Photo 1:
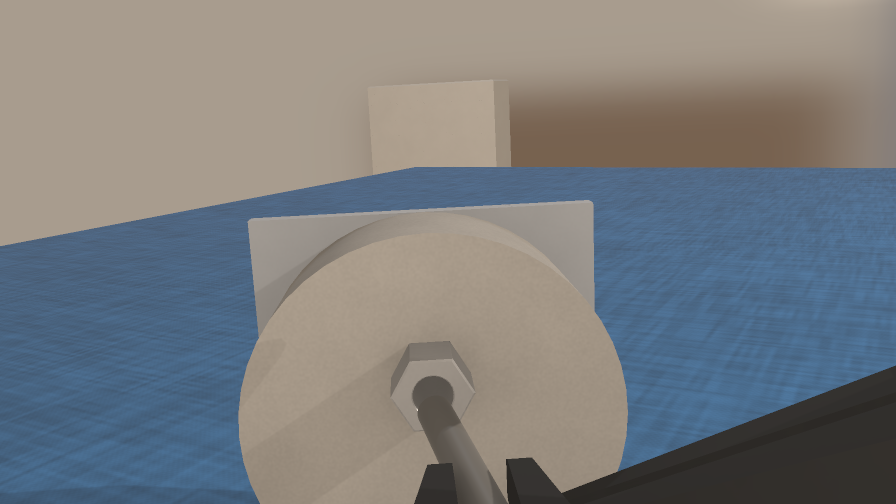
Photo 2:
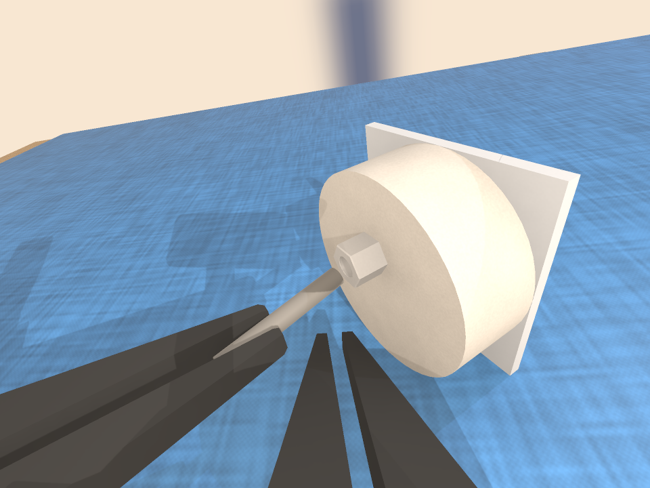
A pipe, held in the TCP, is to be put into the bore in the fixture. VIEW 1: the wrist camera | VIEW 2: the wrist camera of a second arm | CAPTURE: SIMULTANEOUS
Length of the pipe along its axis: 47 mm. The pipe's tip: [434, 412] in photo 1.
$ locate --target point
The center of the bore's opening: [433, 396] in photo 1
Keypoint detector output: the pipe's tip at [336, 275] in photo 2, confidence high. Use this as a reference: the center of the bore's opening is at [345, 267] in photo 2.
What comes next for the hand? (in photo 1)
Tilt the pipe's rear end 10.0 deg left and 3.5 deg towards the camera, pivoting on its tip. Shift the pipe 2 mm towards the camera. Then push it straight in.
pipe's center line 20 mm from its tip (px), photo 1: [460, 461]
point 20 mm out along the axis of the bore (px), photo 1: [437, 438]
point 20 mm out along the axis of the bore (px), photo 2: [295, 293]
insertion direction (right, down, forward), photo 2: [0.85, -0.41, 0.33]
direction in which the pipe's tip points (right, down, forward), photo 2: [0.74, -0.52, 0.42]
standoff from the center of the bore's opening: 4 mm
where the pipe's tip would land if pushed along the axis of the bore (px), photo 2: [346, 270]
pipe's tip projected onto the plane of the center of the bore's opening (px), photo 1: [434, 404]
